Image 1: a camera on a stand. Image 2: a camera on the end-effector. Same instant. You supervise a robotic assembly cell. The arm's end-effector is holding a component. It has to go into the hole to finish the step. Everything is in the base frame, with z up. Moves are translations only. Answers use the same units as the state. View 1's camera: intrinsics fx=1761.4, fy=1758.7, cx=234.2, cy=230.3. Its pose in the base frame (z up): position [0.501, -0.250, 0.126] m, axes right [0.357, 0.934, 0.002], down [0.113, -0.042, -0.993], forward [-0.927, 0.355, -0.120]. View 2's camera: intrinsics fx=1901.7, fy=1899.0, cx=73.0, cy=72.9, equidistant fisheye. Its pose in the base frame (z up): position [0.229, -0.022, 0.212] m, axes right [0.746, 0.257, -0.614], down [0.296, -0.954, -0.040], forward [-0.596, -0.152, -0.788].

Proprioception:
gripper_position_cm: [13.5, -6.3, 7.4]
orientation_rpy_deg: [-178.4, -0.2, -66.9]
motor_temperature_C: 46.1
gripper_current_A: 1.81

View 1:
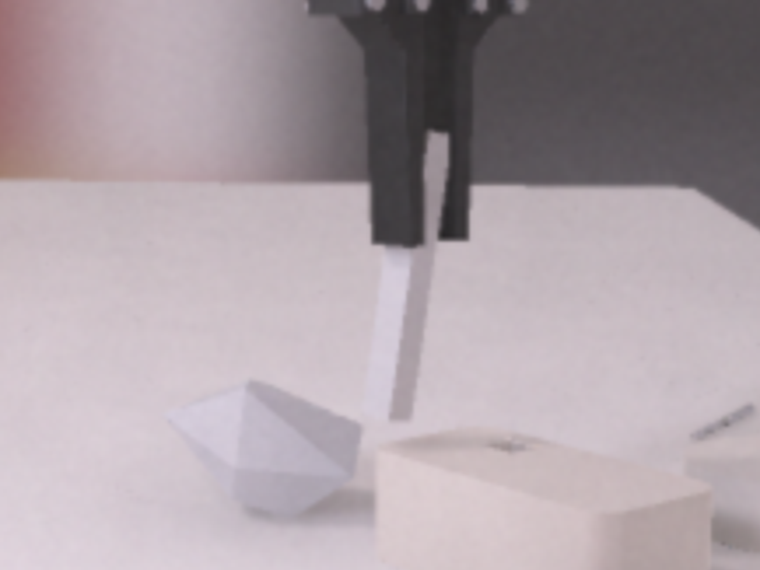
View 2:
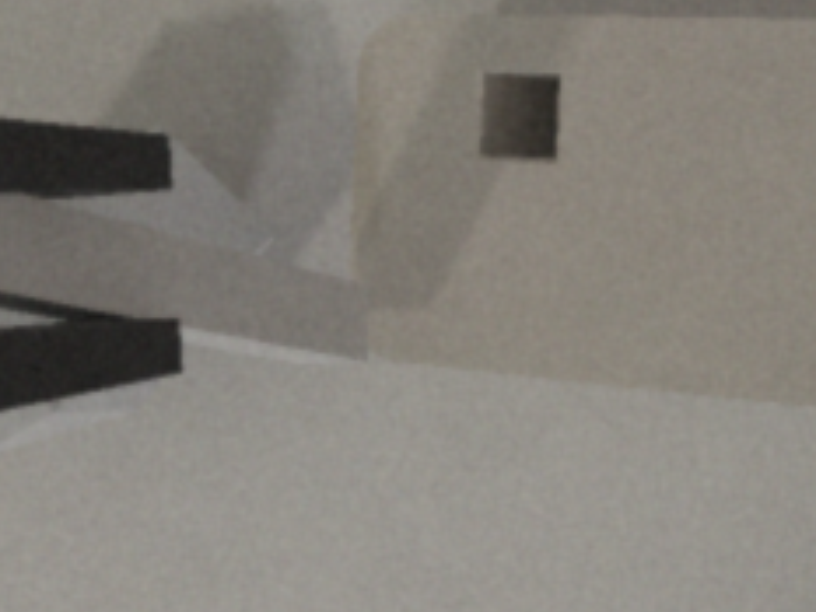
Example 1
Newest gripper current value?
1.81 A
